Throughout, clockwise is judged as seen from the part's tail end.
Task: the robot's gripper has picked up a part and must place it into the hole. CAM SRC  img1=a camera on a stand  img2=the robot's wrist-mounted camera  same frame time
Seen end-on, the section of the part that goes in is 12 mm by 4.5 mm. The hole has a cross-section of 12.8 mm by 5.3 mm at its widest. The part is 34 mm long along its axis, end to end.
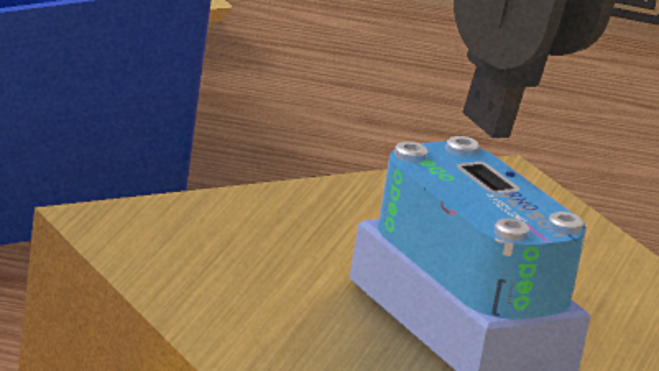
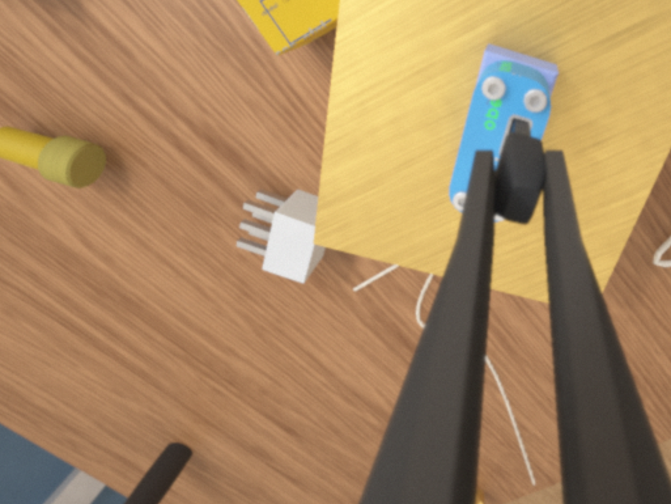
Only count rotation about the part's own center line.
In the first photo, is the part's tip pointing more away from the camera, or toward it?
away
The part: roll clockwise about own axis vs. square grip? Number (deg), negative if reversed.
16.7
